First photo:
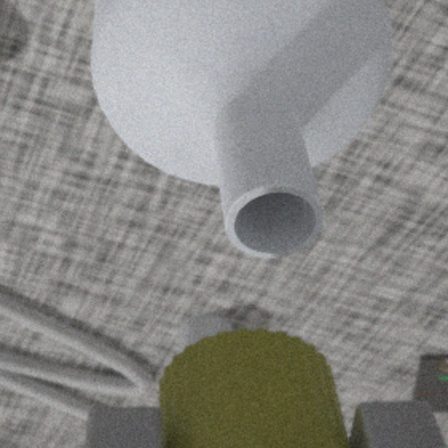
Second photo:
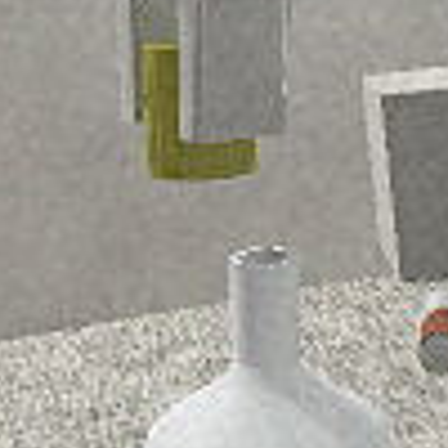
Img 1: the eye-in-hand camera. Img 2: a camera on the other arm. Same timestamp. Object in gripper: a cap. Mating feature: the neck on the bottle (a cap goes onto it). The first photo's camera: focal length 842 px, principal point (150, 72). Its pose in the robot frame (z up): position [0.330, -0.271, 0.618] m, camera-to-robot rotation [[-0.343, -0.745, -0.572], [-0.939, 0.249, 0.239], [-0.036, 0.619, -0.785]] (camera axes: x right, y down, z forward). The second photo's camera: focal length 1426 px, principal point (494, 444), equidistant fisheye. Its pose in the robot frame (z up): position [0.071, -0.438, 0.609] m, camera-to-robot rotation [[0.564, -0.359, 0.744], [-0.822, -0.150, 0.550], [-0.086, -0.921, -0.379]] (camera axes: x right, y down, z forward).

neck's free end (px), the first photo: (275, 223)
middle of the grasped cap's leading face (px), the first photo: (245, 386)
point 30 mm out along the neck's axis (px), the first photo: (321, 442)
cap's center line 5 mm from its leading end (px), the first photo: (250, 425)
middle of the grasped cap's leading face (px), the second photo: (202, 170)
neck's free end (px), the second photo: (264, 256)
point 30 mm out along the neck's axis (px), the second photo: (261, 94)
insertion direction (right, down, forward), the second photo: [-0.03, 0.93, 0.37]
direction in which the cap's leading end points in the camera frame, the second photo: [-0.02, 0.93, 0.37]
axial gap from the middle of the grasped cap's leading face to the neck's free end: 16.4 mm
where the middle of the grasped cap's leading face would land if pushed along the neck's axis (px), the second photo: (204, 257)
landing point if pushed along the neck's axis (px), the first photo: (230, 279)

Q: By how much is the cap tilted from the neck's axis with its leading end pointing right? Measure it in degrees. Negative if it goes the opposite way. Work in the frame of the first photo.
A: 0

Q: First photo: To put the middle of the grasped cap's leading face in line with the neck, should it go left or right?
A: right

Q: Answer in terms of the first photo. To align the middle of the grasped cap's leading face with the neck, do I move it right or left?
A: right

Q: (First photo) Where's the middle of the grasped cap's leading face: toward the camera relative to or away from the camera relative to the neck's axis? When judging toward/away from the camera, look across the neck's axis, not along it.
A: away

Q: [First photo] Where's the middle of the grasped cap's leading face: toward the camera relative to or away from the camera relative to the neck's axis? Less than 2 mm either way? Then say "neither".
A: away
